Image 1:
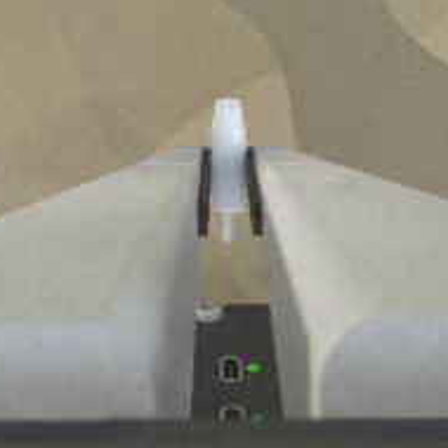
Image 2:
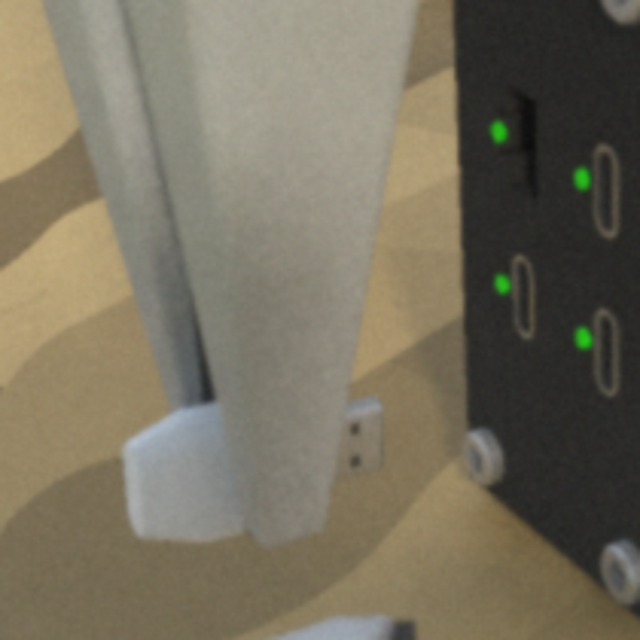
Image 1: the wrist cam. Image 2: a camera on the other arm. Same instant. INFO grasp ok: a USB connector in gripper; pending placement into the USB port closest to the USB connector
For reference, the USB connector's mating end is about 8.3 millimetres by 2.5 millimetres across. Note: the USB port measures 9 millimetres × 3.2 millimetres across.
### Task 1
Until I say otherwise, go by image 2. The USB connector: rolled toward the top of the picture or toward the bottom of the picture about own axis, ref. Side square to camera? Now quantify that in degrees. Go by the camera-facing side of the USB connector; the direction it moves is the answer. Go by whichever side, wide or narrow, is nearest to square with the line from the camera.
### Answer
down, 29 degrees

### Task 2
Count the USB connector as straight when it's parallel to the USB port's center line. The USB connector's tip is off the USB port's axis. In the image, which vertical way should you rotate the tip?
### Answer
Up

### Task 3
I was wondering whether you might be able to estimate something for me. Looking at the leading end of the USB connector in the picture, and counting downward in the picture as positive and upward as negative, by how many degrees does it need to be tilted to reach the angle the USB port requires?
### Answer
-3°

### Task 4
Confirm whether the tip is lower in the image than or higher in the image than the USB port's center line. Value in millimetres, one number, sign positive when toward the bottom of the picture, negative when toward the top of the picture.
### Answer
2

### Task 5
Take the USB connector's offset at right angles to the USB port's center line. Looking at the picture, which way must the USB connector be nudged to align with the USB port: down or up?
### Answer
Up

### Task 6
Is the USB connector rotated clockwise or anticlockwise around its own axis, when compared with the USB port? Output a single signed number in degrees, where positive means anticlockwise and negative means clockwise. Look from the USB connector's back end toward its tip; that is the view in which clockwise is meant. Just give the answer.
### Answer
0

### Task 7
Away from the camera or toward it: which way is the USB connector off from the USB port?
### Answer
away

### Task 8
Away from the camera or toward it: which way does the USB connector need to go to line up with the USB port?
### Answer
toward
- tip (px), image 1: (227, 234)
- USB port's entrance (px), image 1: (231, 368)
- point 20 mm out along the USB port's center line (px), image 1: (227, 273)
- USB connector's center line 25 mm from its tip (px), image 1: (228, 112)
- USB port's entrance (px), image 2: (606, 353)
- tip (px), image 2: (379, 433)
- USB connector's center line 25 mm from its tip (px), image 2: (149, 486)
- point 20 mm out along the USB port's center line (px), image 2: (443, 399)
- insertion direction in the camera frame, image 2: [0.89, -0.25, 0.39]
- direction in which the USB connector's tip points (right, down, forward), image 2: [0.90, -0.21, 0.37]
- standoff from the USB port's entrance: 27 mm
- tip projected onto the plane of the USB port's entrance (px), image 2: (605, 368)
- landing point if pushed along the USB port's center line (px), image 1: (232, 363)

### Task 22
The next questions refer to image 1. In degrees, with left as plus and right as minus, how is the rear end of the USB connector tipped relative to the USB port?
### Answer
-2°

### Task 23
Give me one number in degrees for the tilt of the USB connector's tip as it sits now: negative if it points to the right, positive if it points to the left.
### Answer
+2°
